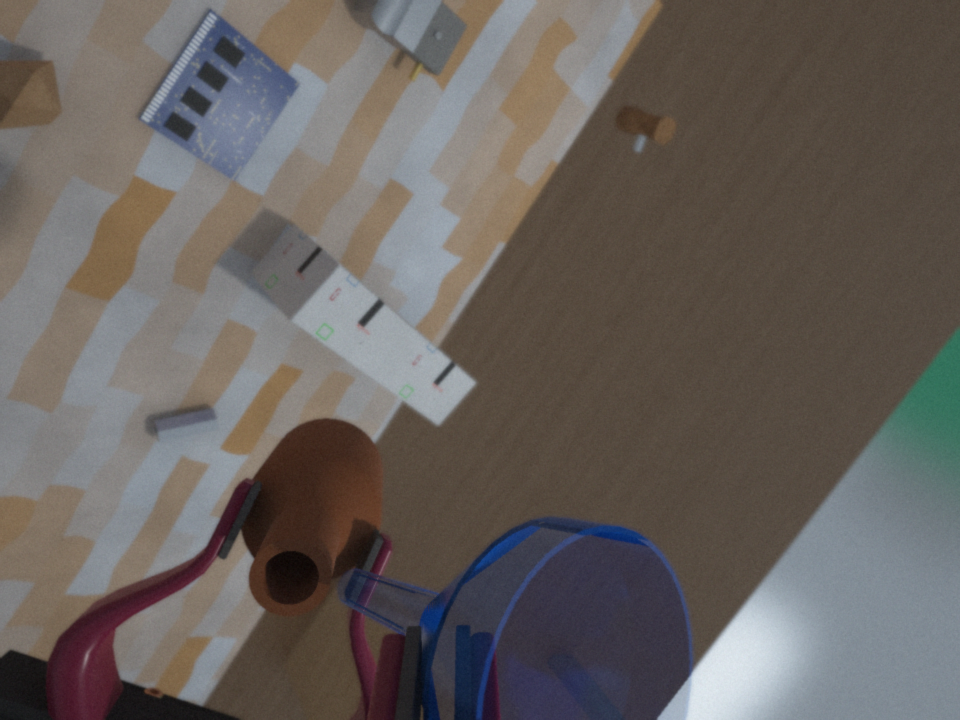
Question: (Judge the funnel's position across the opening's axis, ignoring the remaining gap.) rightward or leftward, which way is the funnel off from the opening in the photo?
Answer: rightward

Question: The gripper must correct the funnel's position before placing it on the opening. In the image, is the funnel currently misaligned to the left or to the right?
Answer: To the right

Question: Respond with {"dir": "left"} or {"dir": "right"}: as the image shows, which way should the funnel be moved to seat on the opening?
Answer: {"dir": "left"}

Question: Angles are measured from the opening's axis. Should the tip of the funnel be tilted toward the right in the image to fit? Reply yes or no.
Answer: yes

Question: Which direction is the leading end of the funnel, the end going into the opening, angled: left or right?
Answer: left

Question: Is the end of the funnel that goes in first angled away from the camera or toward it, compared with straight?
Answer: away

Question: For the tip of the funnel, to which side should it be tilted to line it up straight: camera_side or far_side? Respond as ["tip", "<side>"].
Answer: ["tip", "camera_side"]
